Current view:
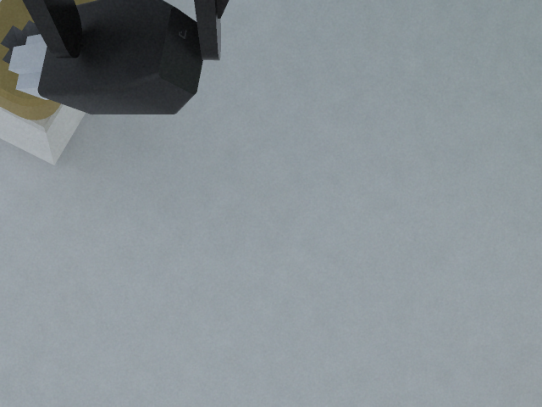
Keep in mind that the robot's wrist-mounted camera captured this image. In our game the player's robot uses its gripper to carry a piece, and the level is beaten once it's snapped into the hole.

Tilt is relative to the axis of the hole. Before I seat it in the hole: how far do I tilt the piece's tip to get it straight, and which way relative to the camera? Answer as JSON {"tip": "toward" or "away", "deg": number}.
{"tip": "toward", "deg": 17}
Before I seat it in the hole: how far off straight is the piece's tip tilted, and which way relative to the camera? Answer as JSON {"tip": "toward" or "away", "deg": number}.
{"tip": "away", "deg": 17}
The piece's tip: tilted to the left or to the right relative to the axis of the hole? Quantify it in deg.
left, 28°
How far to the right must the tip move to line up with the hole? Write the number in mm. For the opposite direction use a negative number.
0
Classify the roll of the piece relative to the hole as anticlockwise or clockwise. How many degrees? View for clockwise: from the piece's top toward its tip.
anticlockwise, 18°
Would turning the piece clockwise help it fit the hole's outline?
Yes.
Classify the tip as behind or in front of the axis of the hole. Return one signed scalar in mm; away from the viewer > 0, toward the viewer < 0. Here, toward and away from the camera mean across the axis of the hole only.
-10
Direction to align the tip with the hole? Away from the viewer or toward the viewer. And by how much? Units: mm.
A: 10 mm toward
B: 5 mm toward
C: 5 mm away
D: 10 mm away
D
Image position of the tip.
[36, 69]
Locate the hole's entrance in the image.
[30, 48]
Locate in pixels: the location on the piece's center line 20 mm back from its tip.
[89, 63]
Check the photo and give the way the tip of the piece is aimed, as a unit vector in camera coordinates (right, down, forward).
[-0.82, -0.11, 0.57]
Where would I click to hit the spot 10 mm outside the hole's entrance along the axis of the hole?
[26, 31]
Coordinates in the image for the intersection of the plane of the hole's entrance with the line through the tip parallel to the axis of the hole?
[40, 88]
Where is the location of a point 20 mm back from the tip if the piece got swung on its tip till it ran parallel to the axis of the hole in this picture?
[28, 31]
